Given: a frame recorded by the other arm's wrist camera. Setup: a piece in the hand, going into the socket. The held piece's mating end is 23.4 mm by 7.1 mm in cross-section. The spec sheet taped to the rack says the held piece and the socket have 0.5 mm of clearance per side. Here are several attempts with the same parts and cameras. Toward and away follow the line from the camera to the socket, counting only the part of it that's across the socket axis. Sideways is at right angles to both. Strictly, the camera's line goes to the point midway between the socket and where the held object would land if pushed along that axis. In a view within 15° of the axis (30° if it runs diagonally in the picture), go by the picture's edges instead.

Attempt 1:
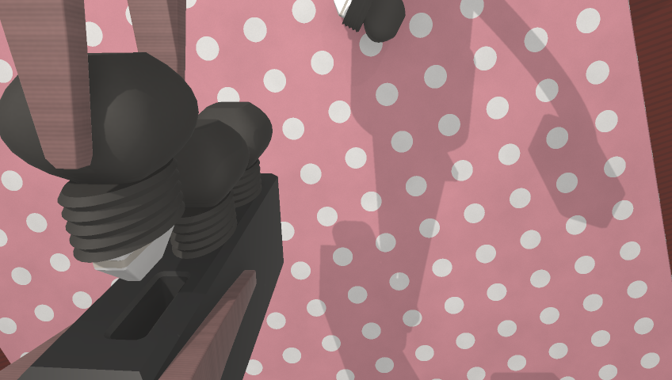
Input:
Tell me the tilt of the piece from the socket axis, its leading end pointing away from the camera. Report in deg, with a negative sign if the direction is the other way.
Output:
0
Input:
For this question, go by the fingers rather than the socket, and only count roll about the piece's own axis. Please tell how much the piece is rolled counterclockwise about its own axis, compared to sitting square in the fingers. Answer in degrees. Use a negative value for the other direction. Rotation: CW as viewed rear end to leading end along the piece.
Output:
0
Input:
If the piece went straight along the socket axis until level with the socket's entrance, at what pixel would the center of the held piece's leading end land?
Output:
(152, 301)

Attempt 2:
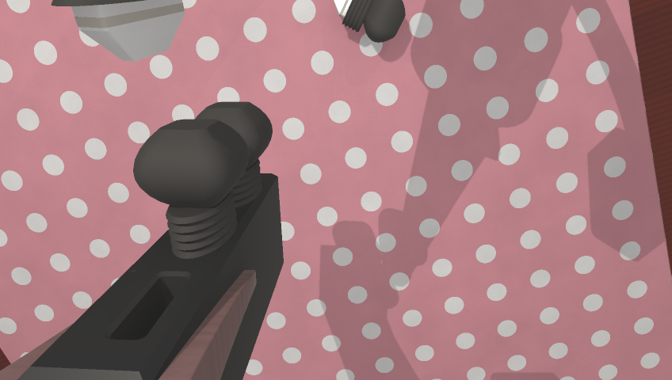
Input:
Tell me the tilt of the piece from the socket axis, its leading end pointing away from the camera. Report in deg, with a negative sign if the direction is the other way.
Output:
+9
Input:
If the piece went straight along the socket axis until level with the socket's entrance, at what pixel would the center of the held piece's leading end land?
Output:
(185, 276)

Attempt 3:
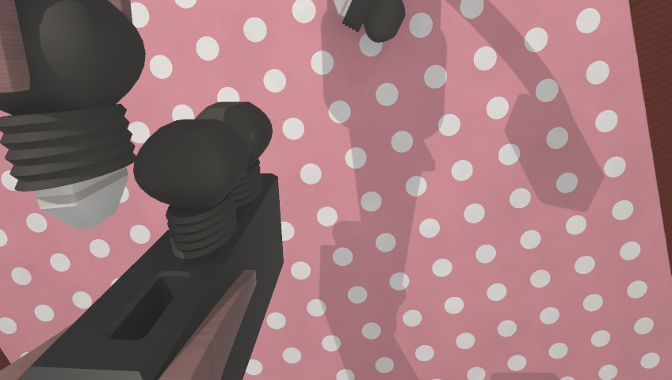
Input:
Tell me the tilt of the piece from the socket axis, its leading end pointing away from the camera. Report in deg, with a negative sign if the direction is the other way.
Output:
-7
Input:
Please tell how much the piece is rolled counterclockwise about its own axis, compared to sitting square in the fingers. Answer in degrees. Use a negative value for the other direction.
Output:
+6
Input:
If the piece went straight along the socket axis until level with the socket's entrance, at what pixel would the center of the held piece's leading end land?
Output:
(120, 304)

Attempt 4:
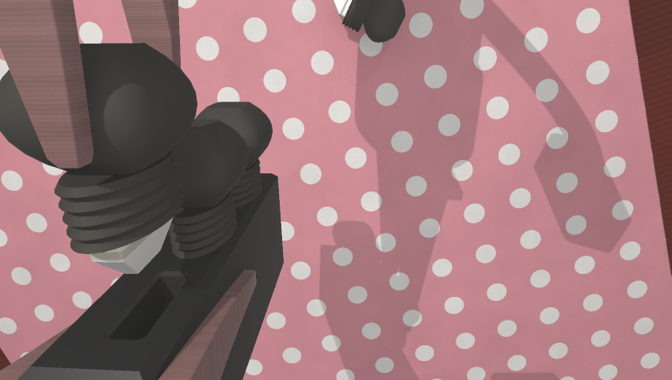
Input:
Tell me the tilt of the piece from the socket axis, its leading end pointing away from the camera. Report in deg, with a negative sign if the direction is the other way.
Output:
0
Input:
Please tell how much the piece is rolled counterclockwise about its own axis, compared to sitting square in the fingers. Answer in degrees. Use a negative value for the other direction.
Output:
0
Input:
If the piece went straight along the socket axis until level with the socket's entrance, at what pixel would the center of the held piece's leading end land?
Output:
(152, 301)

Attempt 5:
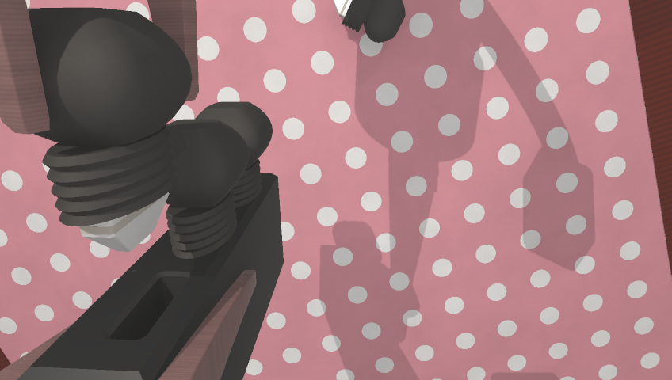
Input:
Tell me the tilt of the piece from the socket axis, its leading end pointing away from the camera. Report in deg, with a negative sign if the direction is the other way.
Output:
0
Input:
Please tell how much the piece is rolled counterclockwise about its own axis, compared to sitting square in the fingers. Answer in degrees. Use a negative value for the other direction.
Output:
+17
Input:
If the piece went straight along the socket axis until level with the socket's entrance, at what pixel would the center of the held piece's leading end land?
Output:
(150, 301)

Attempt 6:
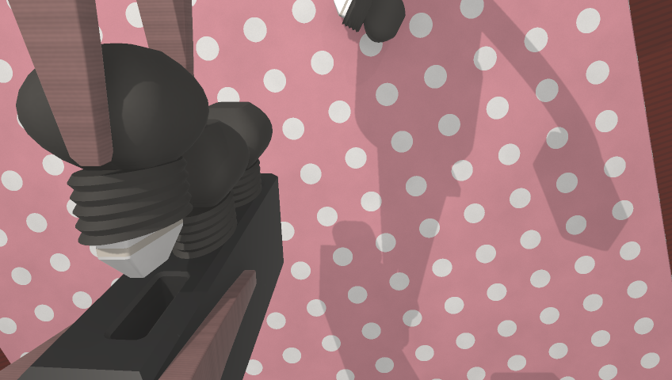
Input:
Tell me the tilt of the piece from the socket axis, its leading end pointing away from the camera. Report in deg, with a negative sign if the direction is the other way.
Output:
-9
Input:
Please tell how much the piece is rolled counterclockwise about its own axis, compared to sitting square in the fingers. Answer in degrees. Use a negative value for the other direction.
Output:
0
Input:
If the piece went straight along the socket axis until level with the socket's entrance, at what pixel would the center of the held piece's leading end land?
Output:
(158, 305)
